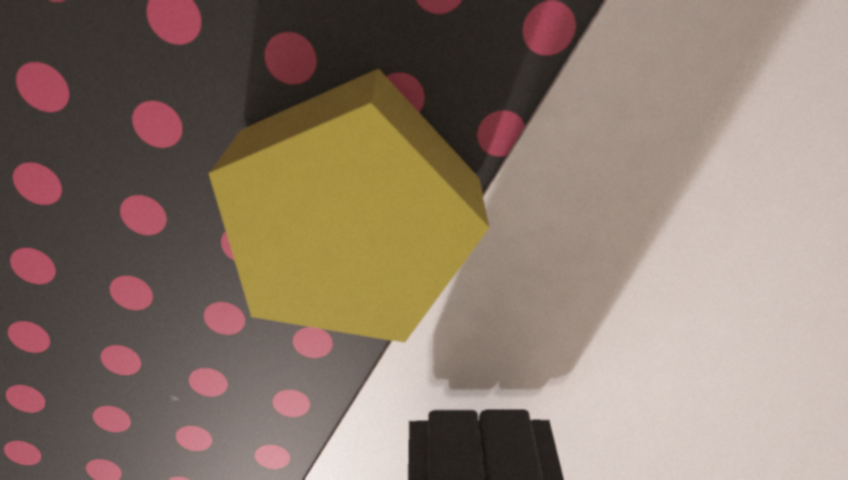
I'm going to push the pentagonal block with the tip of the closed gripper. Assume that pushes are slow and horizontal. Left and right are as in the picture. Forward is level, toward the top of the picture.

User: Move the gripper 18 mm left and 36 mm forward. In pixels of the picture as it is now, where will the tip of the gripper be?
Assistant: (374, 270)

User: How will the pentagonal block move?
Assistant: It slides along with almost no turn.

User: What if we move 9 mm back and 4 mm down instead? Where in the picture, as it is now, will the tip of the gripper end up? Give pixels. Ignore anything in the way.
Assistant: (473, 446)
